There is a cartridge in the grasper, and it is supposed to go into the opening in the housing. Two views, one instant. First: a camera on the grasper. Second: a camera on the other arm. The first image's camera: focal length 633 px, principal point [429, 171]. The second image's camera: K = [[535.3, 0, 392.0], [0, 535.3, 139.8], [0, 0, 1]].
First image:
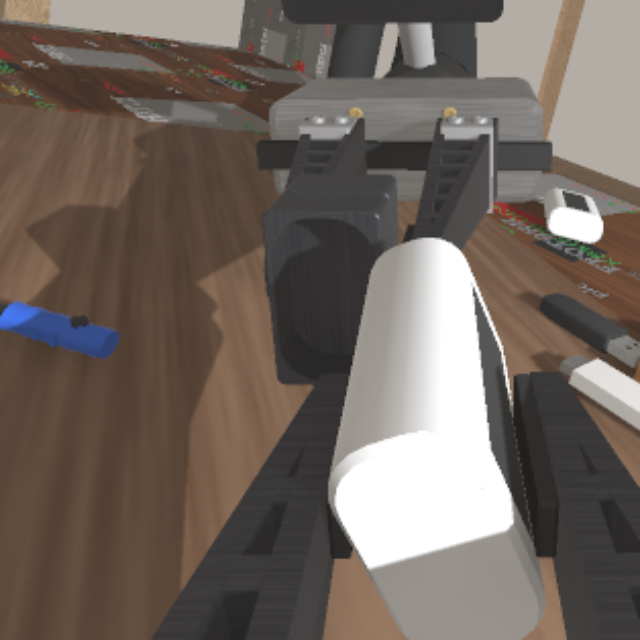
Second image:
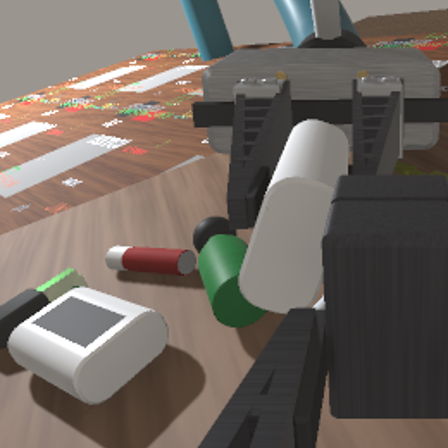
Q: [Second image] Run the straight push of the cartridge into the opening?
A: Not yet. Tilt the cartridge's tail end 3.4° to the right and 3.1° nearer to the camera, pivoting on its leading end. Turn it 20.4° clockwise, as seen from its tail end. Move the cartridge 20.2 mm to the right and 4.1 mm nearer to the camera. Then guide it straight in.
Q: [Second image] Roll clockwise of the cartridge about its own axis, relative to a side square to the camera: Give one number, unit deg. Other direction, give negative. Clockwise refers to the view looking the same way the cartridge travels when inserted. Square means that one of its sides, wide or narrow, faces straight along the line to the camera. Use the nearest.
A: -5.6
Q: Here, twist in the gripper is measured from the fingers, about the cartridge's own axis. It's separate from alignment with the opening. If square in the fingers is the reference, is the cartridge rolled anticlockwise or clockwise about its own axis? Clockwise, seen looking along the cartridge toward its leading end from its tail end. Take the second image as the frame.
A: anticlockwise
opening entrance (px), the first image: [325, 303]
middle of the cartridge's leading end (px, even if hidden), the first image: [438, 316]
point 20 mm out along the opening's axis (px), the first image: [294, 367]
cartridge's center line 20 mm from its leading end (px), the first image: [439, 391]
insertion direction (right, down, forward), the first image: [0.08, -0.28, 0.96]
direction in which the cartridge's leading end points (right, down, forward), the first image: [0.01, -0.32, 0.95]
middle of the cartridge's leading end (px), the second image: [291, 250]
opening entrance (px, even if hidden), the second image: [392, 256]
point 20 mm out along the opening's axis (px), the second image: [392, 210]
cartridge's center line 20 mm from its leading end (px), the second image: [300, 209]
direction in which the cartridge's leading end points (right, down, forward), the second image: [0.07, 0.29, -0.96]
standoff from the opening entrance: 3.1 mm
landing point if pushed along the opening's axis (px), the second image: [288, 258]
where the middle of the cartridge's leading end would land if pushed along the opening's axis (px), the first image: [439, 308]
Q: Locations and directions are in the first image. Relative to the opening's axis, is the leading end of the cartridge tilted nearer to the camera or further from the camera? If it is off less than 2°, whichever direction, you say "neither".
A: neither
